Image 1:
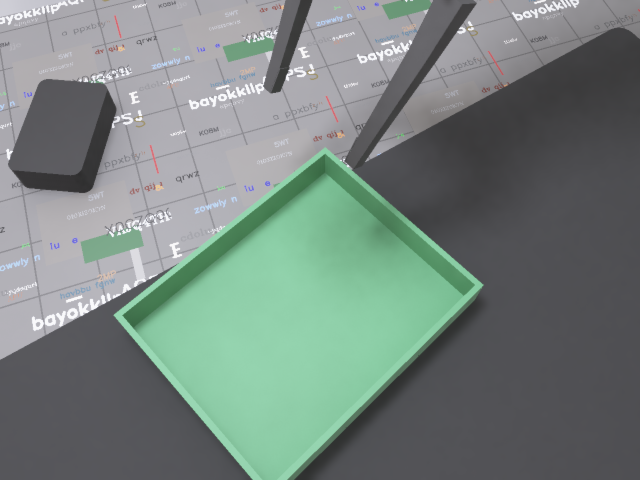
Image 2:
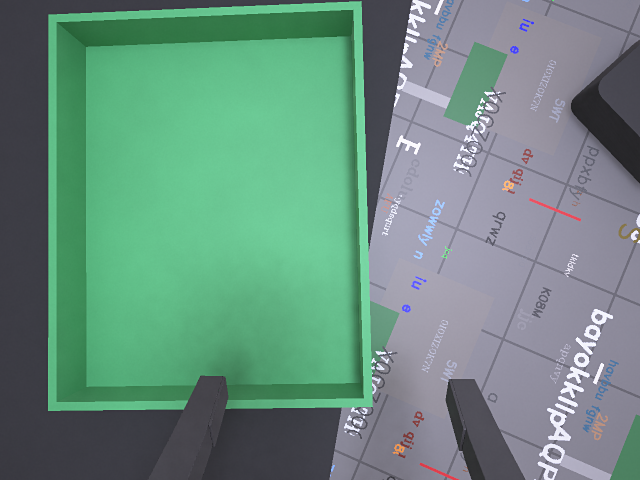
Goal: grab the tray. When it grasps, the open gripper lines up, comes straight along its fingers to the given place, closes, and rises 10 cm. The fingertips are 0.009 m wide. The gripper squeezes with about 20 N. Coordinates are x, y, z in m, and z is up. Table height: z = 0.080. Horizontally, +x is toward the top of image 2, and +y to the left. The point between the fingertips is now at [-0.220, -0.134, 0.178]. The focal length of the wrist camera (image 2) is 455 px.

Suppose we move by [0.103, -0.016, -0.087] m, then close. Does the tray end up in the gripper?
Yes
